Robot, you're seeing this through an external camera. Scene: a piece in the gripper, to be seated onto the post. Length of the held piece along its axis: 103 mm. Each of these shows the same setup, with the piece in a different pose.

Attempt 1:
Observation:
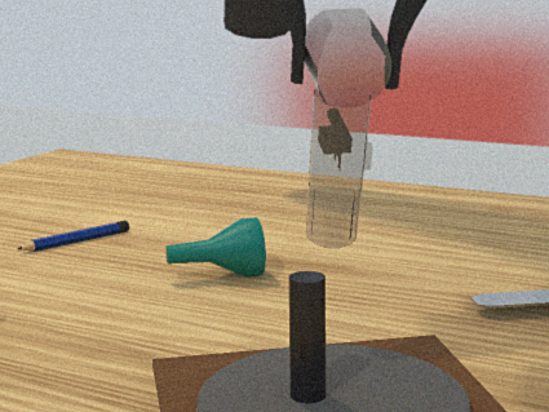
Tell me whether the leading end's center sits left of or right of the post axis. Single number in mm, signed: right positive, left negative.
10.7
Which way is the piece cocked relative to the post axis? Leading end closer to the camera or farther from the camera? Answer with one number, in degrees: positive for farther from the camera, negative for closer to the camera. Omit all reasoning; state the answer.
20
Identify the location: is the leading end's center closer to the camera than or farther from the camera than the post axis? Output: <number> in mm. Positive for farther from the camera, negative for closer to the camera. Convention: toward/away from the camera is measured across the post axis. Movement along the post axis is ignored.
2.8

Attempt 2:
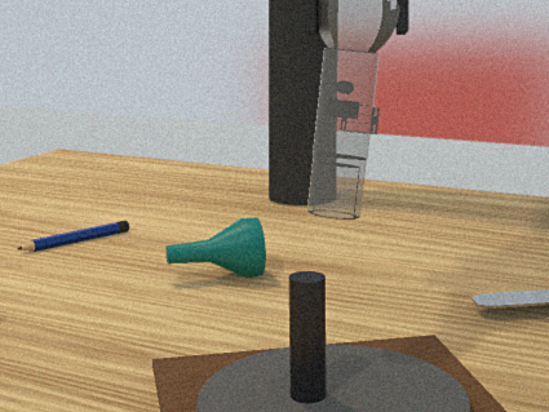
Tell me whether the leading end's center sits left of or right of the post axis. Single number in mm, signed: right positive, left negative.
11.5
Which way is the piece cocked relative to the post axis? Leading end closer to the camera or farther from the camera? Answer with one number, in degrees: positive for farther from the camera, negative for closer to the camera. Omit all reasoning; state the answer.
-7
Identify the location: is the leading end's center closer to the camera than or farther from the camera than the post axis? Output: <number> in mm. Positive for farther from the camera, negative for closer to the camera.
-13.1

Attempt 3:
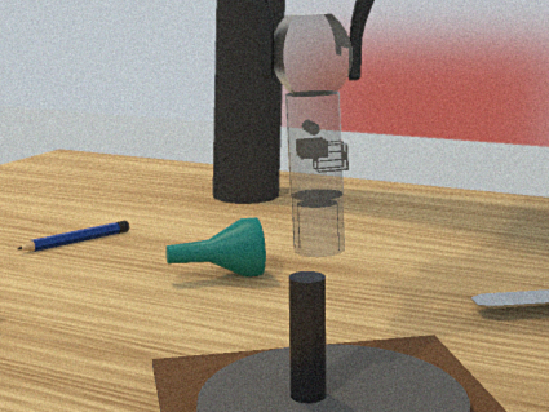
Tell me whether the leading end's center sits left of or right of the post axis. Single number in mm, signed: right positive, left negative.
5.5
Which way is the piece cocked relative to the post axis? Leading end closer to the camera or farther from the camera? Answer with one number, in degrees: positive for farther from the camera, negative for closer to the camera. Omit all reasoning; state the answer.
-1
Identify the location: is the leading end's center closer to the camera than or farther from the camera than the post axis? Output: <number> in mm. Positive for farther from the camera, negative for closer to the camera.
0.9

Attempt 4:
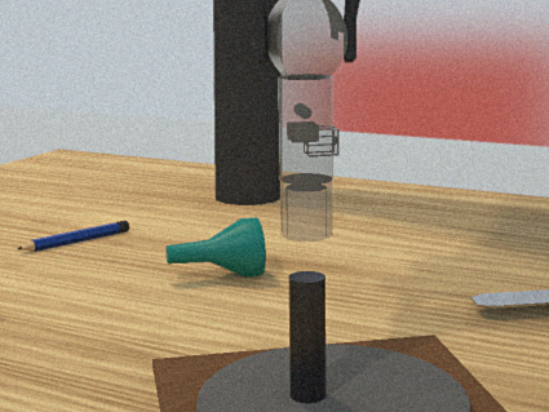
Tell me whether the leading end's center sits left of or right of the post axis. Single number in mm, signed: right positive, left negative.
0.0
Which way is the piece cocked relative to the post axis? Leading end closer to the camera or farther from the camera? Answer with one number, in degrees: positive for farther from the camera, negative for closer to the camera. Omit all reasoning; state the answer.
0
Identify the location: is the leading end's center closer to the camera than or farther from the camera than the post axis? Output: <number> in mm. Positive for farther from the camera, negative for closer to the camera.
0.0

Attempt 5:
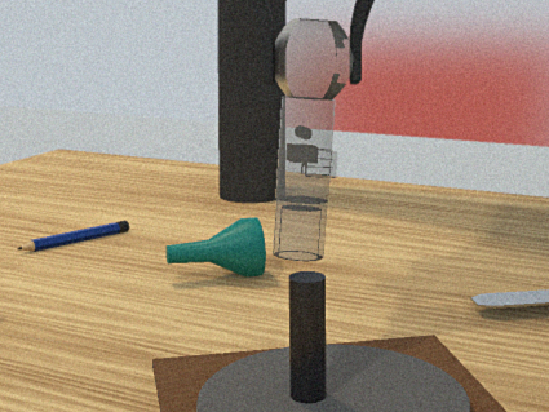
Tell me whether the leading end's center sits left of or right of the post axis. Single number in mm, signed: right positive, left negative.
-3.8
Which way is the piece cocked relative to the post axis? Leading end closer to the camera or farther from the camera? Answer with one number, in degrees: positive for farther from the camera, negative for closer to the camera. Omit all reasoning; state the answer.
-5
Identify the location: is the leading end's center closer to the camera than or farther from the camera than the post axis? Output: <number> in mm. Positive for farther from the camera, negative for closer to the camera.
0.3
